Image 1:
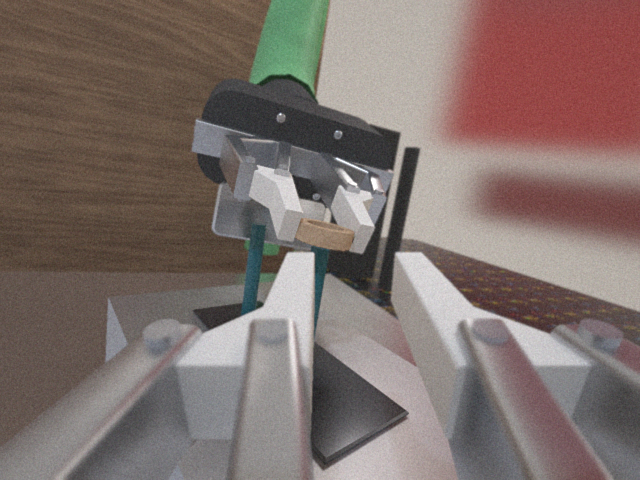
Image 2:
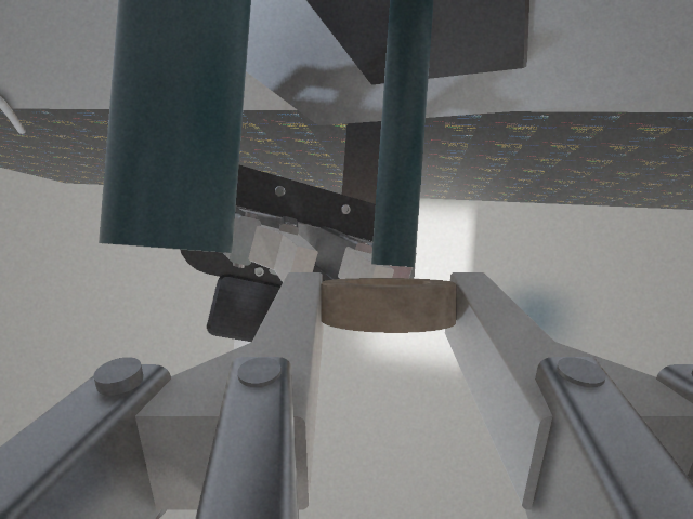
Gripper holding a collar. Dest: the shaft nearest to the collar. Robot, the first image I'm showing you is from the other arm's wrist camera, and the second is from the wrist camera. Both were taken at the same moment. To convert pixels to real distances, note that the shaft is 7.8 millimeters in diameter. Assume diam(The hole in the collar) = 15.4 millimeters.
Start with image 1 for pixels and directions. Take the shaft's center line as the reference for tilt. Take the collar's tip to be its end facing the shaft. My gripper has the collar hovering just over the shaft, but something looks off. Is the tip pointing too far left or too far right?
Too far left.

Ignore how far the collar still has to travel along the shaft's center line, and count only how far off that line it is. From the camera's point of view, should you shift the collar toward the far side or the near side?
The far side

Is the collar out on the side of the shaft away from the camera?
No
